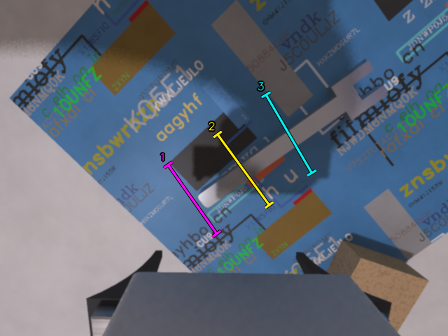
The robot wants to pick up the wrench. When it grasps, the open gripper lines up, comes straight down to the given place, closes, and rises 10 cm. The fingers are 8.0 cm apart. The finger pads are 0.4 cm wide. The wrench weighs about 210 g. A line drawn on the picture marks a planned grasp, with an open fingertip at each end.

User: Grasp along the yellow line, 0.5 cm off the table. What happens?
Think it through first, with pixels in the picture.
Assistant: Open fingertips: (217, 134) and (269, 204)
Way in: clear.
The fingers overlap it by 0.4 cm from their tips.
Width at the pads: 1.4 cm
Once gripped, the pads press on it head-on.
Weight: about 210 g
Center of mass: (291, 137), 5.0 cm horizontally from the middle of where it's gripped
The pads can hold that.
Answer: It's held firmly, and lifts cleanly.
